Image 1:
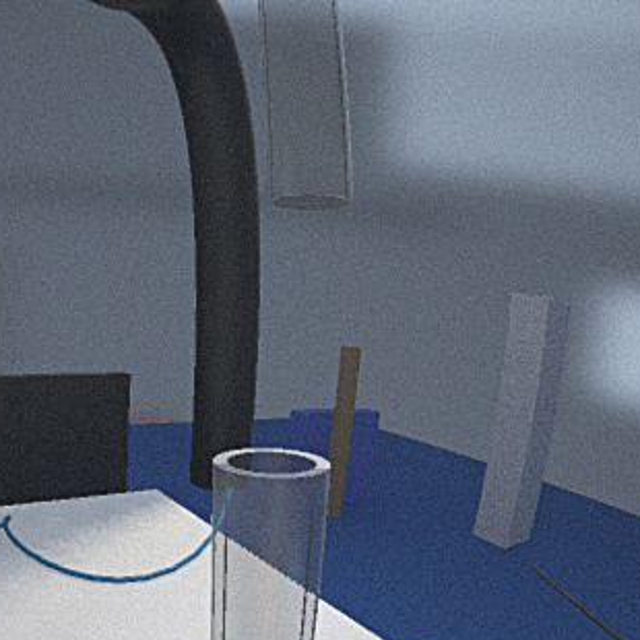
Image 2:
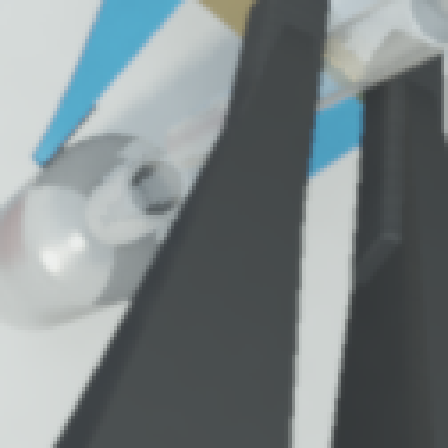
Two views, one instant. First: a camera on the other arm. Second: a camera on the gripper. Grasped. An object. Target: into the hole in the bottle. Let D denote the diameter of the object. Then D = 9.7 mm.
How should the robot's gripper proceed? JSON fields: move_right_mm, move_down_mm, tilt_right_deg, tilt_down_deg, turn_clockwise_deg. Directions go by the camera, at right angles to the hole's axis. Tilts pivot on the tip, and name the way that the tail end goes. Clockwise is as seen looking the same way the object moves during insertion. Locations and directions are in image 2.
{"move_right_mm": 2.2, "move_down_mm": 3.1, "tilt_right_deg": -1, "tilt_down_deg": -2, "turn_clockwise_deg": 0}
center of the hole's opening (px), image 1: (271, 461)
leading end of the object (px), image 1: (310, 203)
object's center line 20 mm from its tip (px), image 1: (302, 50)
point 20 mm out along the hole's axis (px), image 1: (276, 292)
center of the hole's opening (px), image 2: (156, 187)
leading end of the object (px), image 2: (192, 141)
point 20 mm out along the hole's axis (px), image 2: (184, 170)
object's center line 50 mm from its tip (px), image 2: (296, 86)
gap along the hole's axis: 30.4 mm
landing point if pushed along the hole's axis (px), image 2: (147, 171)
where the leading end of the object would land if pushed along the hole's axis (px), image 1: (302, 465)
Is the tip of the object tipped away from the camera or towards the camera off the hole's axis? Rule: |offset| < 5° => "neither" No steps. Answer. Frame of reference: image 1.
neither
